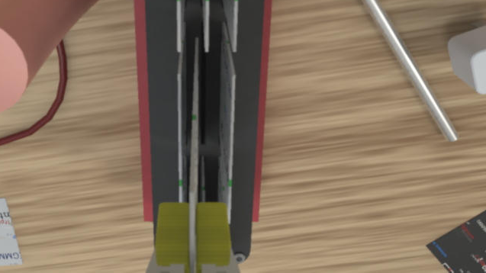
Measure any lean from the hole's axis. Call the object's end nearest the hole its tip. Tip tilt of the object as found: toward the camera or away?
As found, the tip is tilted 2.1° toward the camera.

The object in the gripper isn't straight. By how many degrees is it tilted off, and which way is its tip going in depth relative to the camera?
2.1°, tip toward the camera

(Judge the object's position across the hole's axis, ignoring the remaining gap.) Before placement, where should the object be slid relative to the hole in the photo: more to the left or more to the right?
It should be slid more to the right.
